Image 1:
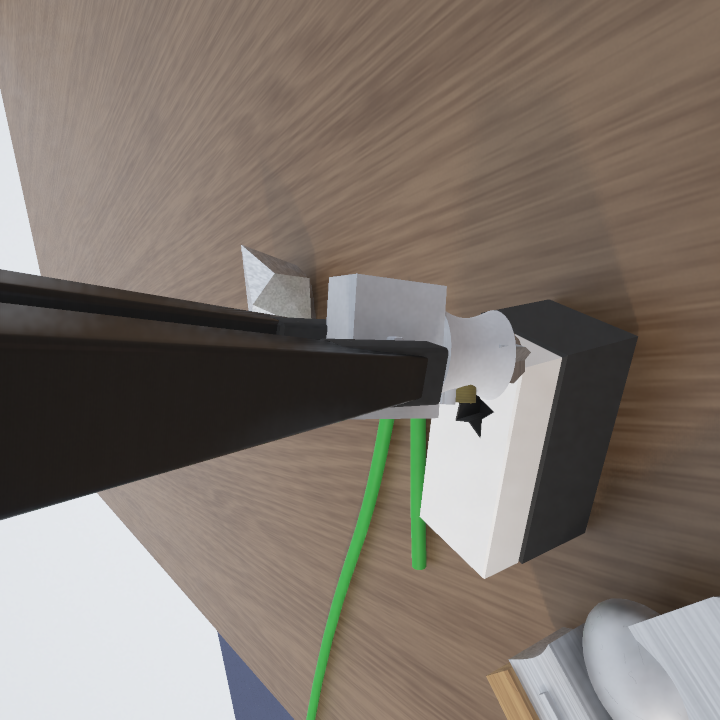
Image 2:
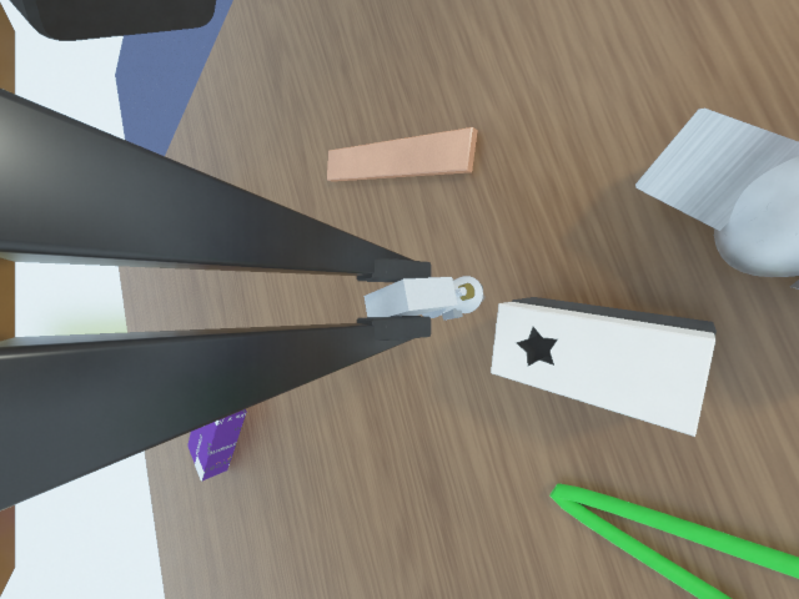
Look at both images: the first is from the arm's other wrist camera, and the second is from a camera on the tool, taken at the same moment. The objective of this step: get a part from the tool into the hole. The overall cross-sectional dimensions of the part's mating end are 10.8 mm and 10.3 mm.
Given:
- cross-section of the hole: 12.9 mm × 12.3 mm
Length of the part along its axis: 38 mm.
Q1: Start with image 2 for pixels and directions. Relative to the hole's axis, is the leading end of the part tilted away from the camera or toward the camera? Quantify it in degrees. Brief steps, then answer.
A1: If it were straight, the part would be seen about 28° from end-on
It's seen about 42° from end-on
Its tail end leans 42 - 28 = 14° away from the camera, so its leading end points toward the camera
Final answer: toward, 14°
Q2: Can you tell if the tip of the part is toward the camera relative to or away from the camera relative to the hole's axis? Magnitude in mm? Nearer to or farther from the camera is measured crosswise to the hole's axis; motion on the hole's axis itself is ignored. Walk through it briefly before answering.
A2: Image 2: leading end at [478, 293], hole at [537, 347]
Image 1: leading end at [518, 356], hole at [471, 406]
Let g be the gap along the axis, d the offset away from image 2's camera, and s the offset downward in image 2
s ≈ -21.6 mm
In image 2 it looks 7.6 mm out along the axis: 0.37 g + 0.9 d + 0.23 s = 7.6
In image 1 it looks -10.7 mm out along the axis: 0.78 g - 0.15 d + 0.6 s = -10.7
Solving: g = 5.2 mm, d = 11.8 mm
Final answer: away, 11.8 mm
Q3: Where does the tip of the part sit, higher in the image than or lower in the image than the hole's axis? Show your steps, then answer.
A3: Leading end at [478, 293], hole at [537, 347]
Gap along the axis ≈ 5.3 mm
Pushed straight in, it lands at [486, 292]
Its miss has a component of 65.5 px up in the image
Scale that way ≈ 3.03 px/mm
Offset = 65.5 / 3.03 = 21.6 mm
Final answer: higher
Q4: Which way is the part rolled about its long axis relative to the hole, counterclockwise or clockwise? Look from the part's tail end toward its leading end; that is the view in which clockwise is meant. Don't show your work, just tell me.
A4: counterclockwise
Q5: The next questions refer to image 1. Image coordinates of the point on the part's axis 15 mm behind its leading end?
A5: [455, 353]
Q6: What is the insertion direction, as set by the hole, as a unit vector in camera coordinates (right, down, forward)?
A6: [0.85, -0.19, 0.50]
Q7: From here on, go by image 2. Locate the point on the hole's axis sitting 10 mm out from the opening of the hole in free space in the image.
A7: [525, 353]
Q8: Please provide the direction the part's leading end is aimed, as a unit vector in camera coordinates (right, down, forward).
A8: [0.81, -0.08, 0.58]
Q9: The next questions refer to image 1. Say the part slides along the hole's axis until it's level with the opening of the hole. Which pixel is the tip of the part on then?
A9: [538, 351]
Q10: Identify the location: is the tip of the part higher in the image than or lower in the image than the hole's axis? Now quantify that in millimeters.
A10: higher, 6.9 mm
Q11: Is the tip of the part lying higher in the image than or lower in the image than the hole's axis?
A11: higher
